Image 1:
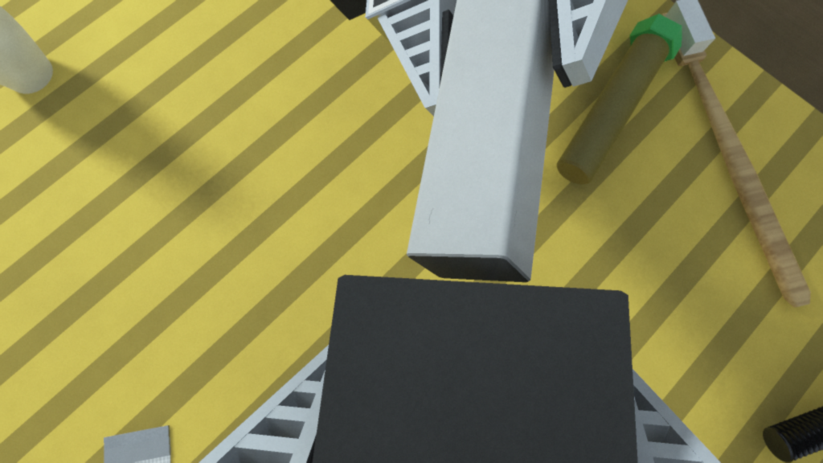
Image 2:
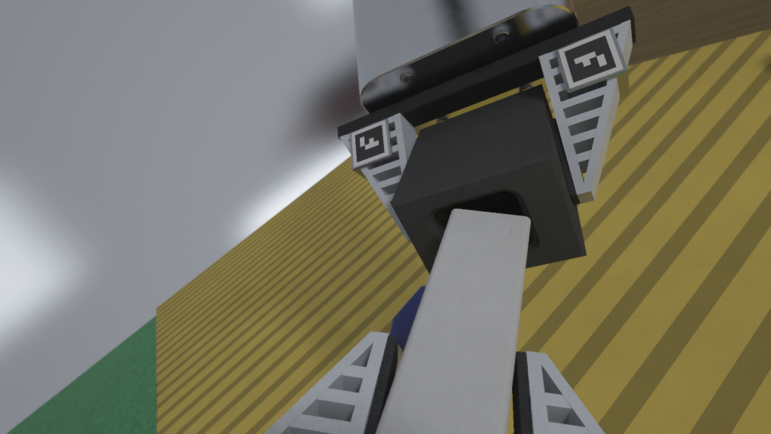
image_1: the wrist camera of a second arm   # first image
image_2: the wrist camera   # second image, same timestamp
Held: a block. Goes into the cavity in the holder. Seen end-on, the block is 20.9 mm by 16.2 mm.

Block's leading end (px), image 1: (468, 269)
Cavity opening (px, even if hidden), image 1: (483, 302)
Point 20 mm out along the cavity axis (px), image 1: (487, 208)
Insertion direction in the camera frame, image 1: [-0.09, 0.94, -0.32]
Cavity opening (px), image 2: (482, 232)
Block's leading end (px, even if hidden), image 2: (489, 235)
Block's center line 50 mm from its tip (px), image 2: (453, 393)
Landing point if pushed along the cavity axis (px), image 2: (490, 223)
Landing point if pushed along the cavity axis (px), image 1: (467, 298)

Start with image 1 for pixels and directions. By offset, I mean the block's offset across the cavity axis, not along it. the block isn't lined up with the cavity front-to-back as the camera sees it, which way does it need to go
back, away from the camera

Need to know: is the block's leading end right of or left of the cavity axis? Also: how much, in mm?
Left, 3 mm

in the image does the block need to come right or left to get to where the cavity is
right

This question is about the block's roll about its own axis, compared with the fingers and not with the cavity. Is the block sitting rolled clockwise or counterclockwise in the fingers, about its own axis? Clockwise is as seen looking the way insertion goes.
Counterclockwise

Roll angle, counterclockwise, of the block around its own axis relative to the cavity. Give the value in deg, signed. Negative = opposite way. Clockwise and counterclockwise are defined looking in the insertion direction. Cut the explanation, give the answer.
-23

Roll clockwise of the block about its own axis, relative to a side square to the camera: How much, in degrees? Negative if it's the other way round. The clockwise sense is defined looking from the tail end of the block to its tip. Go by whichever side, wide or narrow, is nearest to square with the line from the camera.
25
